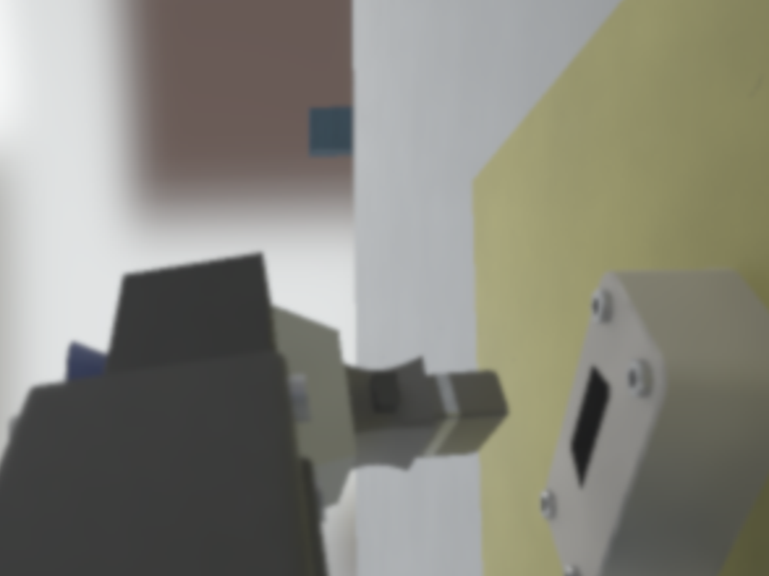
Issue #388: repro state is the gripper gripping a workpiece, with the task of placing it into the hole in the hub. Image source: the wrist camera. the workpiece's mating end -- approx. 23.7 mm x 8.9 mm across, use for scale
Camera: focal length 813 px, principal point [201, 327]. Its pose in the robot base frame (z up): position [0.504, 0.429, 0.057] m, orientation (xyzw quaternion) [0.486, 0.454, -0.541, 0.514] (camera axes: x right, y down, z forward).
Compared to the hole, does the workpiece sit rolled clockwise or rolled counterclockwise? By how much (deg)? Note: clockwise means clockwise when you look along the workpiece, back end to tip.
clockwise, 28°
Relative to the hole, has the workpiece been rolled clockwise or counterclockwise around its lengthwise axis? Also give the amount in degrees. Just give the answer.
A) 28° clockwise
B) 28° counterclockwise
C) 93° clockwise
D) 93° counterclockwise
A
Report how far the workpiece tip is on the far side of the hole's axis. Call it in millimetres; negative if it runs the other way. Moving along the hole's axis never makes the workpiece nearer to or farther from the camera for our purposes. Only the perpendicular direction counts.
-2.2
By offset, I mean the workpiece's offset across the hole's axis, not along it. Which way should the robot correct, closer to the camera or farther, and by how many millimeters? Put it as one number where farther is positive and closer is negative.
+2.2 mm
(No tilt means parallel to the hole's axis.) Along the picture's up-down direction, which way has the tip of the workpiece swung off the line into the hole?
Upward
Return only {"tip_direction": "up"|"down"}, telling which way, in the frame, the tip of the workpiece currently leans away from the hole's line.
{"tip_direction": "up"}
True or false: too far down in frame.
False
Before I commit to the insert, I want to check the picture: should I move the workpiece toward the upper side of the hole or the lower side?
Move it toward the lower side in the picture.
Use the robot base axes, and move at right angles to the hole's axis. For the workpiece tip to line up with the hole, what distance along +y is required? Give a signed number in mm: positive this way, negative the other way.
-2.1
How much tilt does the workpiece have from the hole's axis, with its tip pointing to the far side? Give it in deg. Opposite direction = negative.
+4
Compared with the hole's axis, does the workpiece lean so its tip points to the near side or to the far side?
far side
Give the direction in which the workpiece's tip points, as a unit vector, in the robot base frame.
[-0.07, -0.07, -0.99]
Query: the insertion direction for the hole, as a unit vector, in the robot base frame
[0.00, 0.00, -1.00]
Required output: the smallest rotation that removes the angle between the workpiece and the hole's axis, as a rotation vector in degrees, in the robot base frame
[4, -4, 0]
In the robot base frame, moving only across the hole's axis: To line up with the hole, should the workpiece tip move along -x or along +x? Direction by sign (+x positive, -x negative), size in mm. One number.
+2.2
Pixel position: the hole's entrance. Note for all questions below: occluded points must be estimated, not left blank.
[588, 424]
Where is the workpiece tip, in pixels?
[487, 411]
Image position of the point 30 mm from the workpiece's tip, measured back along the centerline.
[314, 424]
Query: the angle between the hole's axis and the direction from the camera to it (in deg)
71°
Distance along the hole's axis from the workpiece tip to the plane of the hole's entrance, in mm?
17.4 mm
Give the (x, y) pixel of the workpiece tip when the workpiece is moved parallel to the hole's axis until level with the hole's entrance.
[592, 412]
